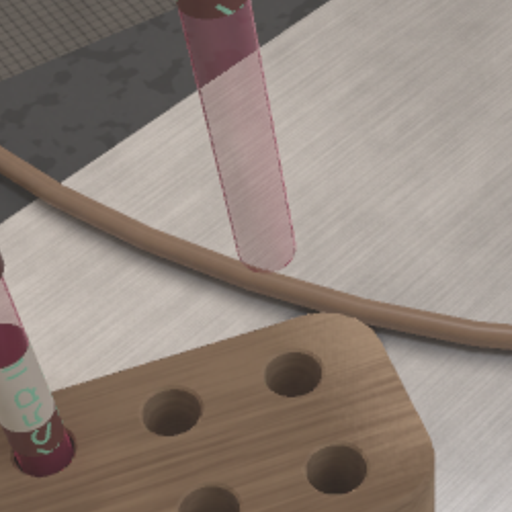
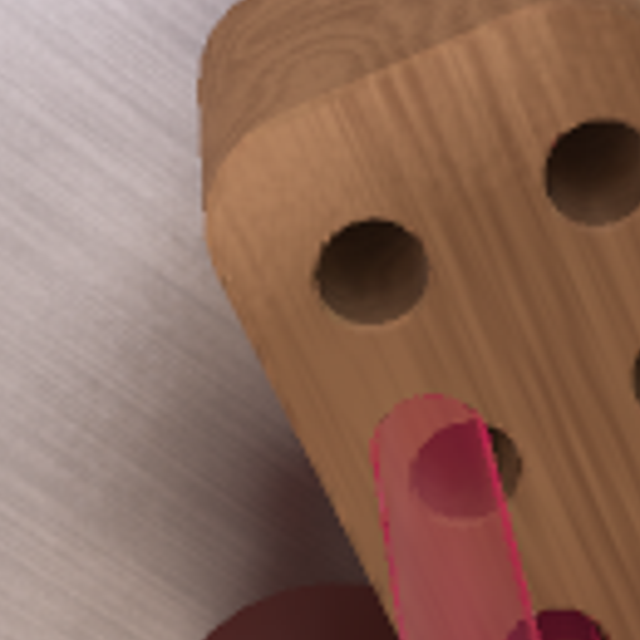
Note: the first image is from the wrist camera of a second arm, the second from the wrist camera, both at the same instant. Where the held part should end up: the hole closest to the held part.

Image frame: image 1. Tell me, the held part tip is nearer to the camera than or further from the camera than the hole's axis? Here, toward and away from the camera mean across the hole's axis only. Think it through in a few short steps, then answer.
Image 1: tip at [267, 254], hole at [292, 372]
Image 2: tip at [429, 441], hole at [373, 275]
Let g be the gap along the axis, d the offset away from image 1's camera, and s the offset to the right in image 1
s ≈ -1.2 mm
In image 1 it looks 18.3 mm out along the axis: 0.64 g + 0.77 d = 18.3
In image 2 it looks 1.4 mm across the axis (right is positive): -1.0 d + 0.01 s = 1.4
Solving: g = 30.3 mm, d = -1.4 mm
Final answer: nearer
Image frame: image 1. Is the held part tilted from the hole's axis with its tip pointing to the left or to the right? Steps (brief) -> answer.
Tip at [267, 254]
30 mm back along its center line: [233, 91]
If it were straight, that would be at [243, 92]
The difference has a component of 10.4 px to the left
At about 7.54 px/mm, that's 10.4 / 7.54 = 1.4 mm
Its back end leans asin(1.4 / 30) = 3° that way, so its tip points to the right
Final answer: right
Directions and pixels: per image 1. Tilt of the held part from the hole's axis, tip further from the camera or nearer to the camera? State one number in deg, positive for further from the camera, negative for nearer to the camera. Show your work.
If it were straight, the held part would be seen about 45° from end-on
It's seen about 46° from end-on
Its back end leans 46 - 45 = 1° further from the camera, so its tip points nearer to the camera
Final answer: -1
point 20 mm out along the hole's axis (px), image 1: [281, 293]
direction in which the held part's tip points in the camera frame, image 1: [0.05, 0.55, 0.83]
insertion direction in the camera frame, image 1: [0.00, 0.55, 0.84]
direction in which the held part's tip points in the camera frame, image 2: [-0.16, -0.36, 0.92]
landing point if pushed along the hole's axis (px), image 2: [391, 284]
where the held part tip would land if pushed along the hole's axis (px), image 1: [286, 379]
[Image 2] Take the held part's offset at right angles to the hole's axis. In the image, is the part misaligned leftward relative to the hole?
No
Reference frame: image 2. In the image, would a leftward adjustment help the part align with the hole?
Yes
